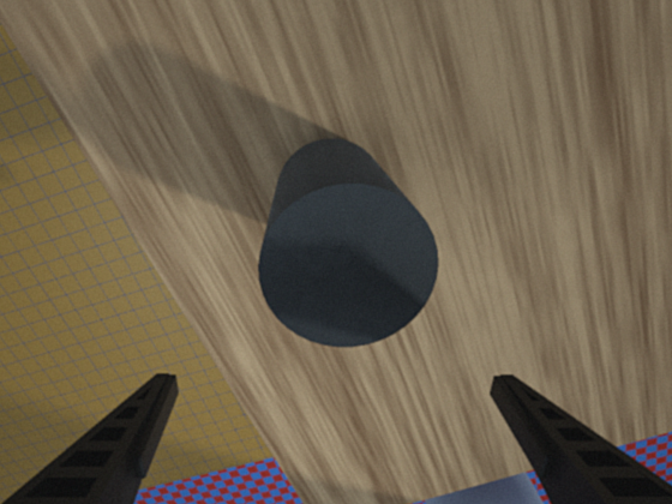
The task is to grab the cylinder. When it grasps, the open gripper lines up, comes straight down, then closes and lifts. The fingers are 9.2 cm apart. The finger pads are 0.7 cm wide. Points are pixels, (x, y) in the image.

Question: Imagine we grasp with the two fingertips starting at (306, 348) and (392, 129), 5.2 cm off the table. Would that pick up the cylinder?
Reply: Yes
